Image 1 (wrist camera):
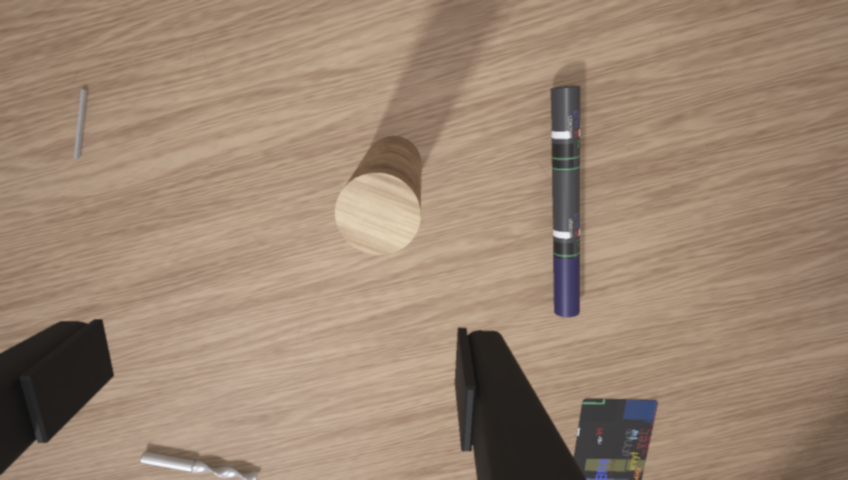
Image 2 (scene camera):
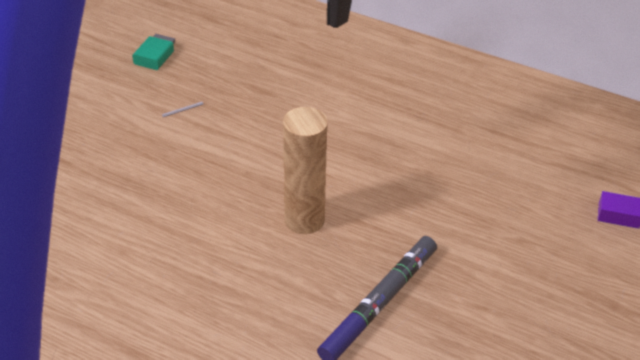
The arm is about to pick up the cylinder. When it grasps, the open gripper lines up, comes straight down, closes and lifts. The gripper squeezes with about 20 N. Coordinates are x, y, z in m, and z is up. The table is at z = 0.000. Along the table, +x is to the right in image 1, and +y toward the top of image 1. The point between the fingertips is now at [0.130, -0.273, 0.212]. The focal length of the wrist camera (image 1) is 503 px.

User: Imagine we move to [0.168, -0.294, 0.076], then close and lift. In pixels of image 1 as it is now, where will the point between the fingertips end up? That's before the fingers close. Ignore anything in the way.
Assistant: [443, 236]

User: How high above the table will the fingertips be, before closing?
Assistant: 0.076 m

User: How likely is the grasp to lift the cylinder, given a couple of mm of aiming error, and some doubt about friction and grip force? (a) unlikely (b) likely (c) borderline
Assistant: a
